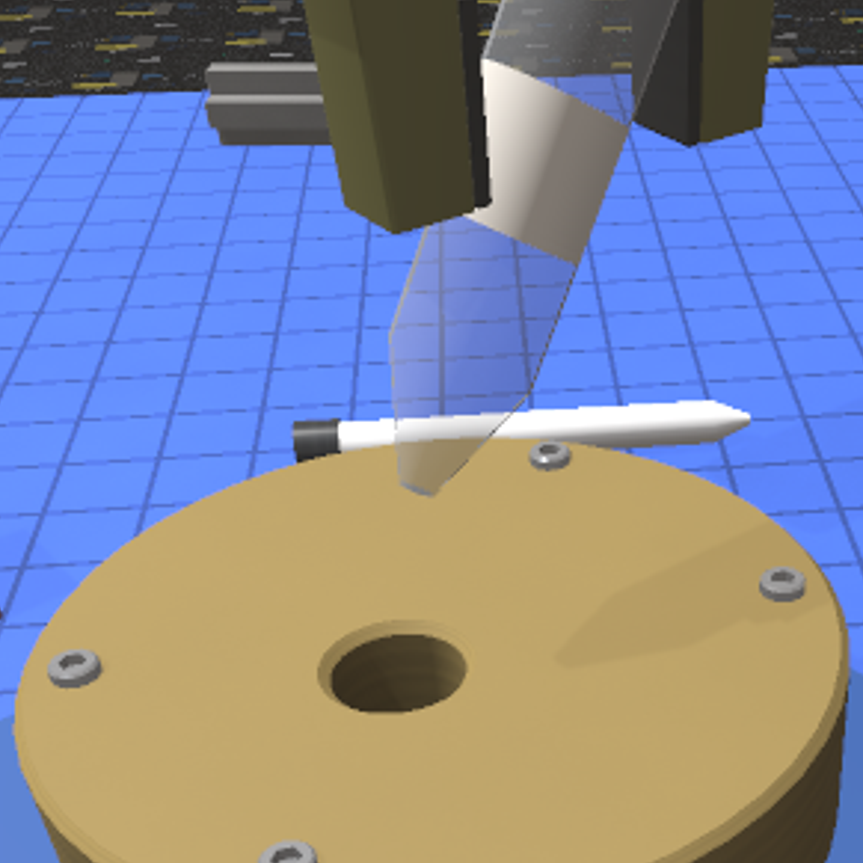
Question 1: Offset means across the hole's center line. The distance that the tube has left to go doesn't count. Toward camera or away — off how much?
11.4 mm toward the camera.
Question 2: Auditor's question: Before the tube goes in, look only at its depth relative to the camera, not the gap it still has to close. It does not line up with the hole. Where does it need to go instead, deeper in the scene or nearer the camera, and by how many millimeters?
Deeper in the scene, 11.4 mm
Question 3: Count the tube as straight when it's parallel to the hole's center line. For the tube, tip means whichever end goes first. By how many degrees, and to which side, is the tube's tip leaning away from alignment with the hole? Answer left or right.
28 degrees, left
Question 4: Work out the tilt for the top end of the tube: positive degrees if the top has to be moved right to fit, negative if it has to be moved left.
-28°
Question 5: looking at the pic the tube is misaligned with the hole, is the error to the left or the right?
to the right
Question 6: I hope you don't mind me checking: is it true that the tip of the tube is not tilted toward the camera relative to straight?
No
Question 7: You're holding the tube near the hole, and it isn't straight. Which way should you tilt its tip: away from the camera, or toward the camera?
away
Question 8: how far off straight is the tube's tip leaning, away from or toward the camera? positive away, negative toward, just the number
-17°
